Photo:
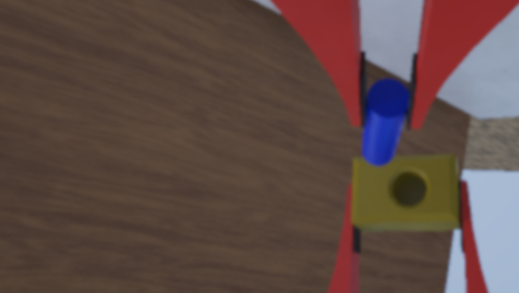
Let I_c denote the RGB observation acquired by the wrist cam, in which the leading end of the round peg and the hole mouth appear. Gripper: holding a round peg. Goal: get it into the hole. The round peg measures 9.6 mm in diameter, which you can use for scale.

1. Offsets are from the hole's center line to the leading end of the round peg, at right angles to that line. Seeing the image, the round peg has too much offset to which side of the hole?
The left

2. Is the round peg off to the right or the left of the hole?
It's off to the left.

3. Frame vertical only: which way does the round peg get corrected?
Toward the bottom

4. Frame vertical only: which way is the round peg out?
Toward the top

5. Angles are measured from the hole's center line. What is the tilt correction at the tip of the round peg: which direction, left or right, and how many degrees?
Right, 15°
